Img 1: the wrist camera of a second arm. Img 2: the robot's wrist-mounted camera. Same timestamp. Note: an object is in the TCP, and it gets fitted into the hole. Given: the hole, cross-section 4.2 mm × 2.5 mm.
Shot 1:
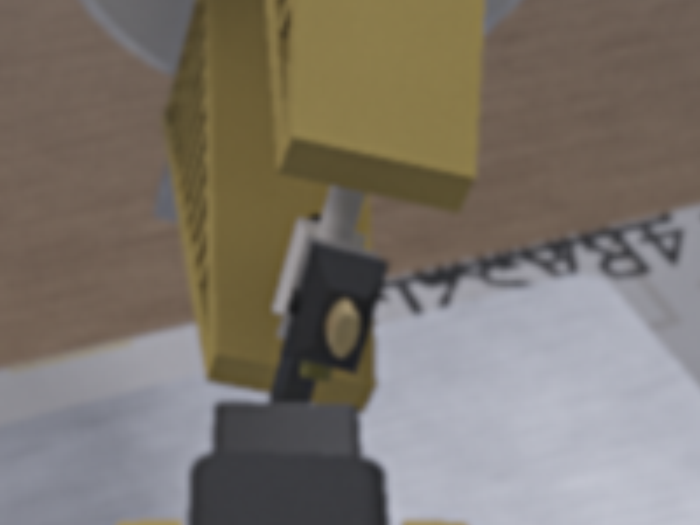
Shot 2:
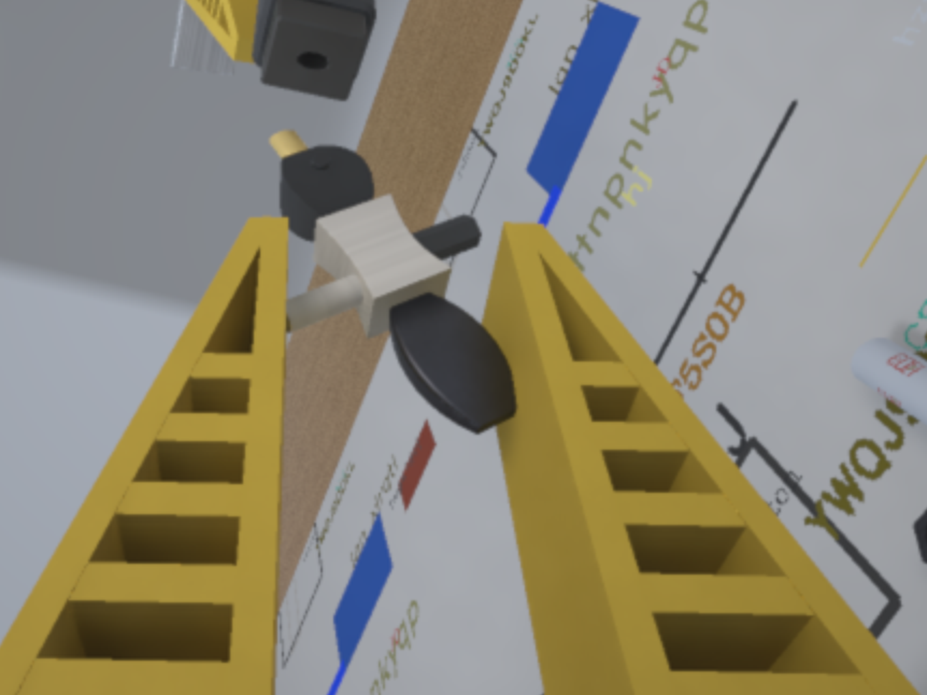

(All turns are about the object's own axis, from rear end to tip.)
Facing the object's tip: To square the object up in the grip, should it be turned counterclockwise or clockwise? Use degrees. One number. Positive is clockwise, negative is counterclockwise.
+1.8
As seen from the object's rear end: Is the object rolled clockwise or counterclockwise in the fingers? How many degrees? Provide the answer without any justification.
Clockwise, 1.8 degrees
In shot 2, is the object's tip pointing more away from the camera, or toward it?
Away
